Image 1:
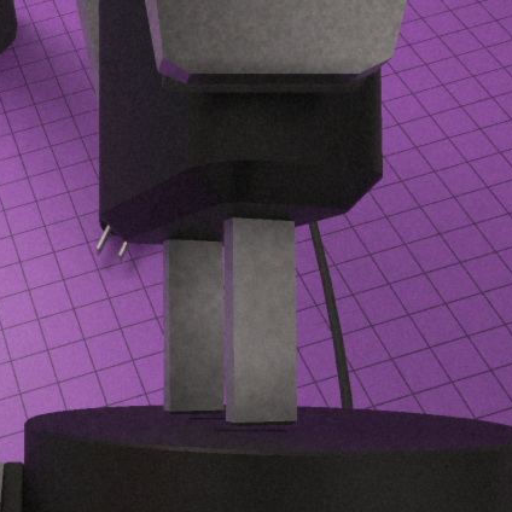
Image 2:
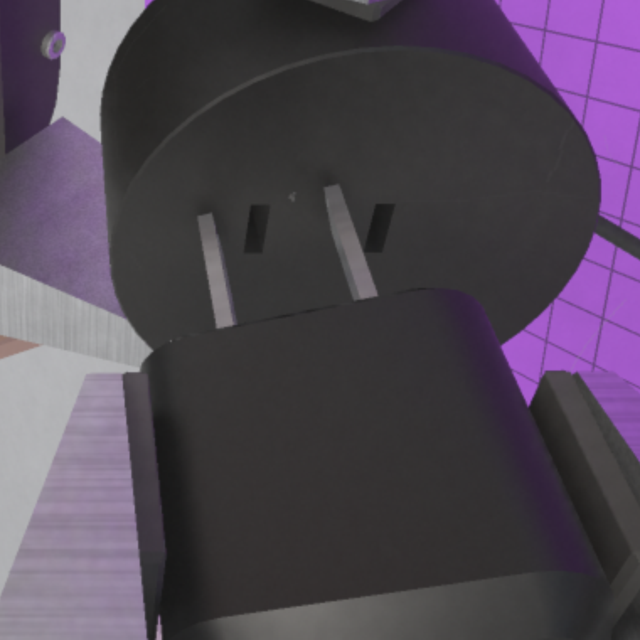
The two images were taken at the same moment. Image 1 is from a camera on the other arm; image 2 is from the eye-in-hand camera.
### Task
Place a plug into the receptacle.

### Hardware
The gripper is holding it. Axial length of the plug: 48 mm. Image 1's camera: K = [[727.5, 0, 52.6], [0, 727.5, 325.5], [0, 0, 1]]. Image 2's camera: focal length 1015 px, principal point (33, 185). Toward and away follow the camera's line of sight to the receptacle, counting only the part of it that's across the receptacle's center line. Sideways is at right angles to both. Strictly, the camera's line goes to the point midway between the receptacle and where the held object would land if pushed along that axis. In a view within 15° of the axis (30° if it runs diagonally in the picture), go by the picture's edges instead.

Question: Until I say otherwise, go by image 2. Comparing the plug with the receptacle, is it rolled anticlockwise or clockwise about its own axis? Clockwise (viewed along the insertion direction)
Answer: anticlockwise
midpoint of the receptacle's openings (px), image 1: (233, 424)
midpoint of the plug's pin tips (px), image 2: (271, 220)

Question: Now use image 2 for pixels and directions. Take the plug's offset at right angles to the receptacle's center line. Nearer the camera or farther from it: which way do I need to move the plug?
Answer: Farther from it.

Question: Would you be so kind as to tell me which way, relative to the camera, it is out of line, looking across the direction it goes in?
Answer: Toward the camera
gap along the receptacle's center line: 0.0010 m
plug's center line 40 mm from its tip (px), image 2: (366, 588)

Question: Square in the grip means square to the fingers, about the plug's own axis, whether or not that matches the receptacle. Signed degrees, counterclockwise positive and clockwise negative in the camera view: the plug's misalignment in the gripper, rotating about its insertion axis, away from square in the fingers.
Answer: 17°

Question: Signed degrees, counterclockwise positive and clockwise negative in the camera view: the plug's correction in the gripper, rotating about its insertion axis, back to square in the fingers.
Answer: -17°
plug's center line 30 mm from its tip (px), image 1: (222, 113)
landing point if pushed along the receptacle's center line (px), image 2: (269, 214)
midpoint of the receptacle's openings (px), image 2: (317, 228)
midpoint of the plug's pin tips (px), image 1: (224, 418)
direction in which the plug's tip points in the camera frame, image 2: [0.01, -0.63, 0.77]
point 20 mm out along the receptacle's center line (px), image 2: (364, 378)
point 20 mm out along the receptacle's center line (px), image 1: (231, 233)
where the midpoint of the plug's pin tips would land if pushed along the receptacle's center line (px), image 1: (225, 429)

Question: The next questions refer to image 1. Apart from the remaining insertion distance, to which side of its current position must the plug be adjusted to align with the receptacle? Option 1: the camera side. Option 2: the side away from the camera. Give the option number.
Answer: 2

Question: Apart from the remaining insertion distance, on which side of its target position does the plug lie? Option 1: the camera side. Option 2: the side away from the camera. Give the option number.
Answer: 1
